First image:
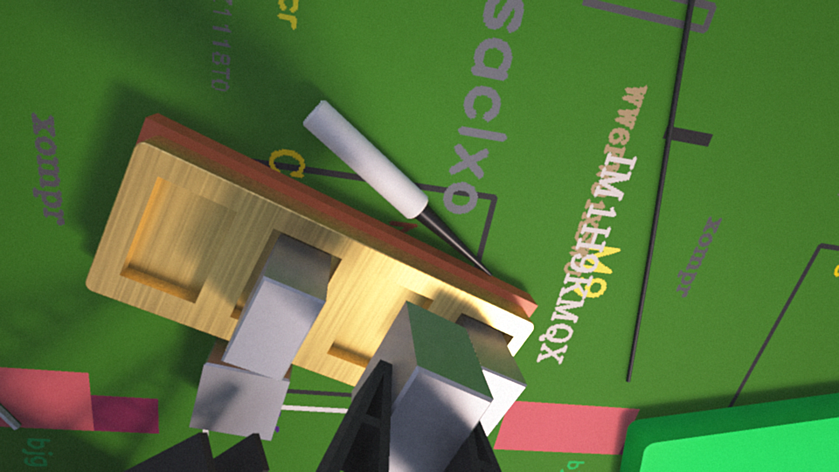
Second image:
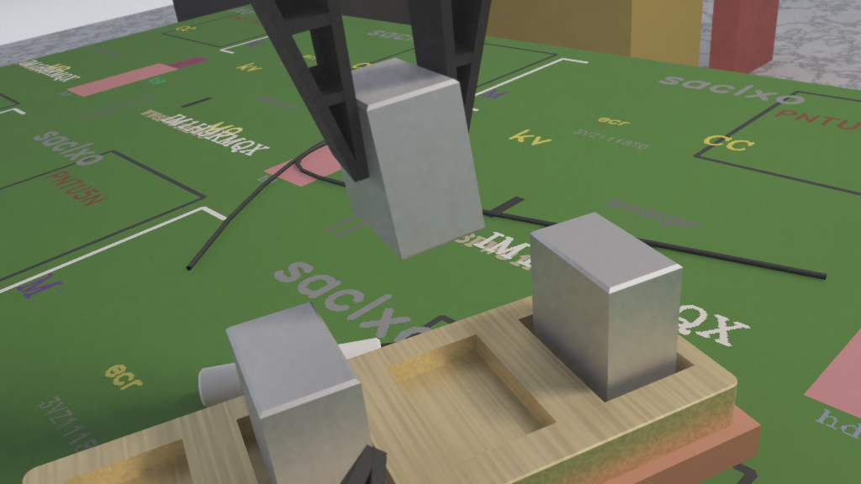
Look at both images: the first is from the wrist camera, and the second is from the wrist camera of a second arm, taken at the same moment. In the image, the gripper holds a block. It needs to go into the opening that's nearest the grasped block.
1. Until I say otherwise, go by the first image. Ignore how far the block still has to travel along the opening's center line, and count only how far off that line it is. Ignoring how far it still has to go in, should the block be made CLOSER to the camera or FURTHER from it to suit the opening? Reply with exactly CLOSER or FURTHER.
FURTHER
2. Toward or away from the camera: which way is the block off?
Toward the camera
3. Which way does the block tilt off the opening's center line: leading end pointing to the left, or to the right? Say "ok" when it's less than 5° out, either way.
ok
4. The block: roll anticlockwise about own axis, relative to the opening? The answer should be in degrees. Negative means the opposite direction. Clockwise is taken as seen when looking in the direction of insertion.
0
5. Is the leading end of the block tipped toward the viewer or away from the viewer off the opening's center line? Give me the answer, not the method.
Away
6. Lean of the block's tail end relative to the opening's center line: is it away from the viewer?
No
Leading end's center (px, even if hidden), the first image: (408, 358)
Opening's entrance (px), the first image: (379, 327)
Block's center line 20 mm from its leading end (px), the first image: (413, 395)
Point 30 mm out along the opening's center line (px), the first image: (383, 371)
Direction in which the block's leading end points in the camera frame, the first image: [-0.09, -0.30, 0.95]
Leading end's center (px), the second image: (414, 221)
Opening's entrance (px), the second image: (465, 392)
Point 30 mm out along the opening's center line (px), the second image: (457, 301)
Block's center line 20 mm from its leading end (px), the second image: (399, 151)
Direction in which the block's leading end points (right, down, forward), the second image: [0.19, 0.88, 0.44]
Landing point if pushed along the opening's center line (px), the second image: (431, 357)
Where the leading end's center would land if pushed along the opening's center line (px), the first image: (397, 291)
